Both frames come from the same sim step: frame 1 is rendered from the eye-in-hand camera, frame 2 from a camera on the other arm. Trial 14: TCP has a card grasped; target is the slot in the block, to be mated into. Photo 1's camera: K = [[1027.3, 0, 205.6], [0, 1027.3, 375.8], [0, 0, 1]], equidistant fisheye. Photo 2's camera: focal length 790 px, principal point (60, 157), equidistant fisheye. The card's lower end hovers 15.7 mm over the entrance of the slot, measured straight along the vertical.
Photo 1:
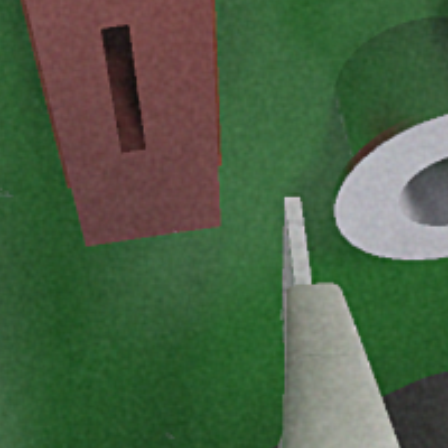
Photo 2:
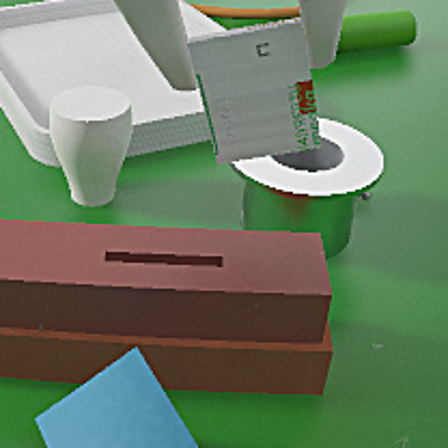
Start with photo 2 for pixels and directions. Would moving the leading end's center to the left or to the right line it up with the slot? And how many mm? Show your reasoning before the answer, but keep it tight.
Leading end at (269, 153), slot at (163, 259)
Gap along the axis ≈ 15.7 mm
Pushed straight in, it lands at (263, 211)
Its miss has a component of 95.5 px to the right
Scale that way ≈ 4.43 px/mm
Offset = 95.5 / 4.43 = 21.6 mm
Answer: Left, 21.6 mm
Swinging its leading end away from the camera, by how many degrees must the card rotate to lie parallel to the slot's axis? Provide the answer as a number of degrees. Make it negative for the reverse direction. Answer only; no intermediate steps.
-7
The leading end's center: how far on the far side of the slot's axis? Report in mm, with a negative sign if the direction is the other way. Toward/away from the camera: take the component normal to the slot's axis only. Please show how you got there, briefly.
Photo 2: leading end at (269, 153), slot at (163, 259)
Photo 1: leading end at (290, 259), slot at (124, 93)
Let g be the gap along the axis, d the offset away from photo 2's camera, and s the offset to the right in photo 2
s ≈ 21.6 mm
In photo 2 it looks 24.3 mm out along the axis: 0.8 g + 0.6 d - 0.05 s = 24.3
In photo 1 it looks 20.2 mm across the axis (right is positive): 1.0 d - 0.05 s = 20.2
Solving: g = 15.8 mm, d = 21.3 mm
Answer: 21.3
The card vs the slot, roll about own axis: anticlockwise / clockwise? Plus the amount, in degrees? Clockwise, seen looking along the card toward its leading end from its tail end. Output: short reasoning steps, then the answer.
Across its leading end, its midline runs from (217, 162) to (321, 145)
Matched to the slot, that would run from (217, 162) to (321, 144)
So it's rolled about 1° clockwise
Answer: Clockwise, 1°
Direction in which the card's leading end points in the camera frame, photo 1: [-0.02, -0.77, 0.64]
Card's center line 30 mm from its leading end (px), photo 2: (245, 37)
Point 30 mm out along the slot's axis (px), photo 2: (167, 135)
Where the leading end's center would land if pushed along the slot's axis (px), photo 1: (270, 173)
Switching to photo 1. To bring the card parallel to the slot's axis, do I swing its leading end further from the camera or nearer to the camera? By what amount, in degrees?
Nearer, 15°
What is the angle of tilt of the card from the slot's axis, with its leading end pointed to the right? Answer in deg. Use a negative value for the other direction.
5
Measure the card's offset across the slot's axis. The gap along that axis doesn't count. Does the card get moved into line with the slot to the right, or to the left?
left
